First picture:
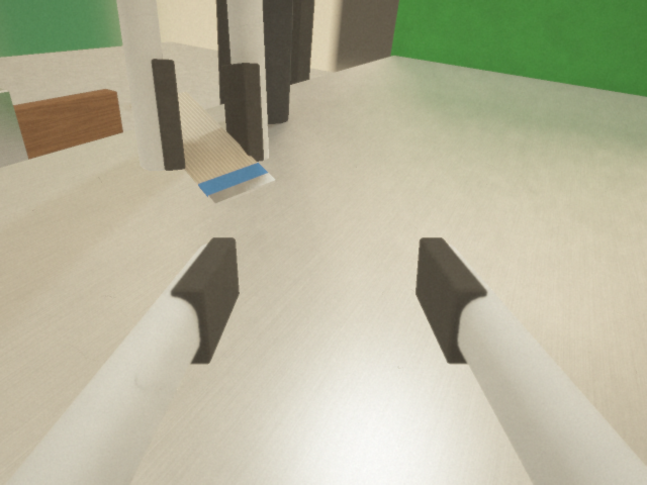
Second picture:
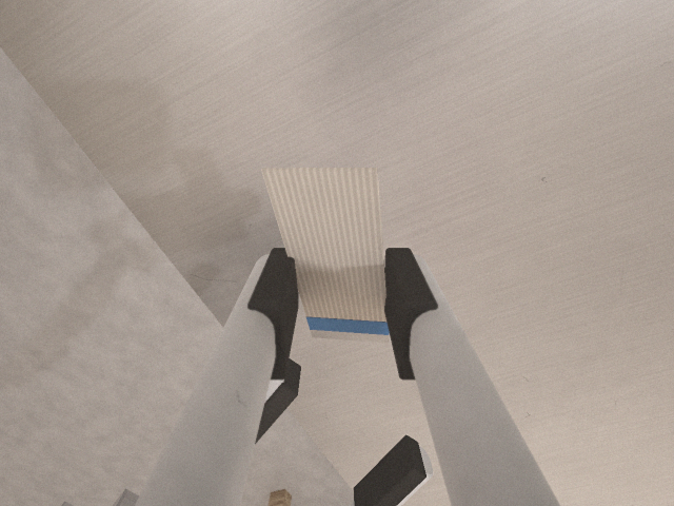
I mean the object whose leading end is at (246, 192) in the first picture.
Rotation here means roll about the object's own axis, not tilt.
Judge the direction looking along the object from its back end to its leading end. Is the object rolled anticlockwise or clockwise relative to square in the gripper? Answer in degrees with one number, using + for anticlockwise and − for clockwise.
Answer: -9
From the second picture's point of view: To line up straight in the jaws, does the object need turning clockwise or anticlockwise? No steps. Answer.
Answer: Anticlockwise
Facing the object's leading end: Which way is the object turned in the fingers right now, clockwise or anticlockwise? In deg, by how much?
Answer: Anticlockwise, 9°
